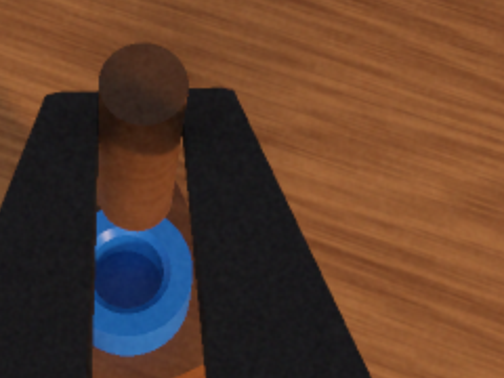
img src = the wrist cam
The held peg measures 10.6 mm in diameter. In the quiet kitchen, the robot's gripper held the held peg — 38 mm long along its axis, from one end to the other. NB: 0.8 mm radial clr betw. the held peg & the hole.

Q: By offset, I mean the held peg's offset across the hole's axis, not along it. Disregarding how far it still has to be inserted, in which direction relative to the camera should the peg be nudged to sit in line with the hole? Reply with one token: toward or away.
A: toward

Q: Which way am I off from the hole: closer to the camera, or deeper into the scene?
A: Deeper into the scene.

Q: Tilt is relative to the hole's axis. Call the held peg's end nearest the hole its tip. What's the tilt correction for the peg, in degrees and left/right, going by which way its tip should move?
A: 2° right

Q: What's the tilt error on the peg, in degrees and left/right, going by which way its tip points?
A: 2° left

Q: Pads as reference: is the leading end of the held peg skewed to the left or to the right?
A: left

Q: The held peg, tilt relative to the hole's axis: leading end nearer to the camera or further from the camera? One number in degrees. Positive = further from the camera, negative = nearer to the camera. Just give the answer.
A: 0

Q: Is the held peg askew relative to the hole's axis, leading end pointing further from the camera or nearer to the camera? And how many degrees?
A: 0 degrees
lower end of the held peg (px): (135, 195)
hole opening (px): (126, 269)
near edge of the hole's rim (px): (127, 306)
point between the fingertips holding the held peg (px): (139, 102)
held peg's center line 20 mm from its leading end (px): (139, 142)
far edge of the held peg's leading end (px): (134, 160)
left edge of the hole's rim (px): (89, 269)
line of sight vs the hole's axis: 17 degrees
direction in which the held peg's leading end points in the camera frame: [0.01, 0.52, 0.85]
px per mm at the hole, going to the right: 6.1
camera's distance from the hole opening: 21.1 cm
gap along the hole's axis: 30.7 mm
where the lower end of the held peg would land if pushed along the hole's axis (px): (135, 260)
